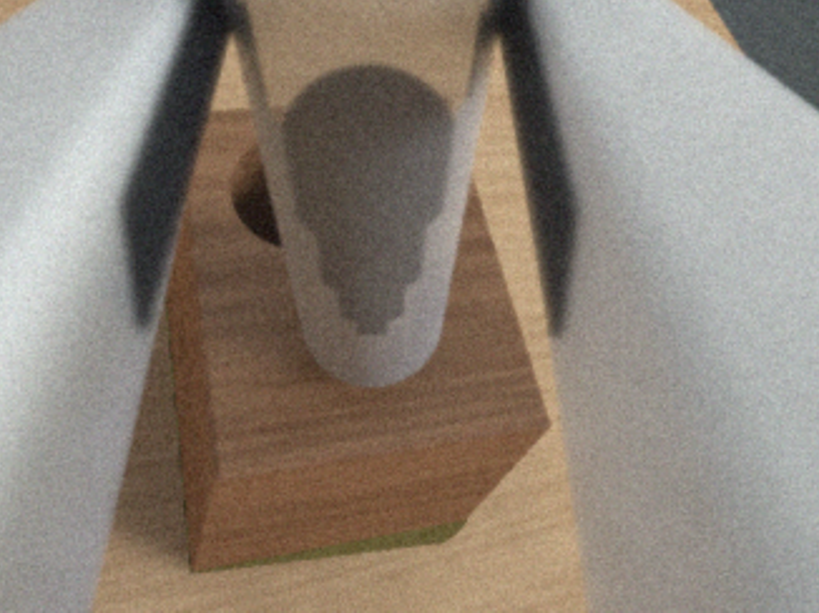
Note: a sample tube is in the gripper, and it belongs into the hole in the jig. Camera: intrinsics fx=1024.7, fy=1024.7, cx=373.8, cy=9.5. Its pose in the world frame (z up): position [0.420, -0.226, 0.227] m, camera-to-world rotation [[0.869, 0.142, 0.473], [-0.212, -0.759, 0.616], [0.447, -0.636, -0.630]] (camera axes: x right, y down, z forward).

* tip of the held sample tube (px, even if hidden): x=371, y=315
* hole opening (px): x=297, y=189
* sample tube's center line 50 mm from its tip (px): x=369, y=215
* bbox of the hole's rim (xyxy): [229, 133, 362, 250]
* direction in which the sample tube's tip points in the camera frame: [0.00, 0.53, 0.85]
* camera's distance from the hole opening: 21.2 cm
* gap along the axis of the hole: 6.2 mm
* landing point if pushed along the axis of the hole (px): x=365, y=329
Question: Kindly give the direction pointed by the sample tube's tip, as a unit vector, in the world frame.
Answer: [0.48, 0.12, -0.87]
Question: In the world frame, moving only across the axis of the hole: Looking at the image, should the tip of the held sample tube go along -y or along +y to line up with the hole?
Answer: +y
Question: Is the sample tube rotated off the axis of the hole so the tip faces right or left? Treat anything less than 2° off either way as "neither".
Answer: right
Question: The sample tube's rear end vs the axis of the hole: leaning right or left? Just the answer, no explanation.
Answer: left
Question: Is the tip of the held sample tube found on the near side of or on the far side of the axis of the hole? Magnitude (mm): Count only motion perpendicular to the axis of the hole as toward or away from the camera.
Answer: near side, 23.6 mm
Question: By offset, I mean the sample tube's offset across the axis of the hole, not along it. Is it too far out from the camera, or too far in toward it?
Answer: Too far in toward the camera, 23.6 mm.
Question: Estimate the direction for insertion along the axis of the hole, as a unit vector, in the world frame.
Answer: [0.27, 0.00, -0.96]
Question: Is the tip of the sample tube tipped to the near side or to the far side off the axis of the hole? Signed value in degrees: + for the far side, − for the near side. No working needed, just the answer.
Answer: 12
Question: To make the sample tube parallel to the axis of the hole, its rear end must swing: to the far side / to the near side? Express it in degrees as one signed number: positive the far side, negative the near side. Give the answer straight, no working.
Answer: 12
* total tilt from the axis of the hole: 15°
